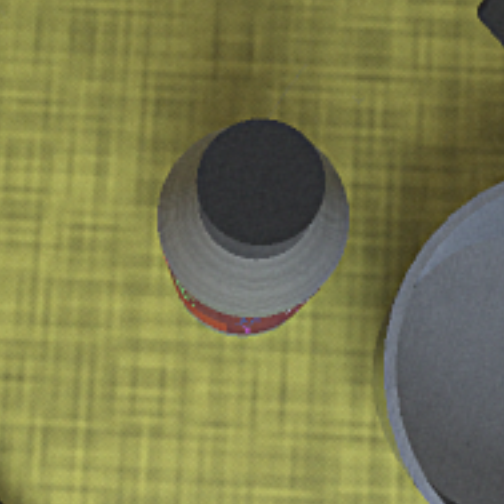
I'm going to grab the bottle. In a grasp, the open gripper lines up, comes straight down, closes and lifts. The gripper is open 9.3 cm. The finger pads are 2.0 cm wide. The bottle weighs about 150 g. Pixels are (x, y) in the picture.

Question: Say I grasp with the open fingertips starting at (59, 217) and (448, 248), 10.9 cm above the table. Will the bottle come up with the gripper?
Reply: Yes
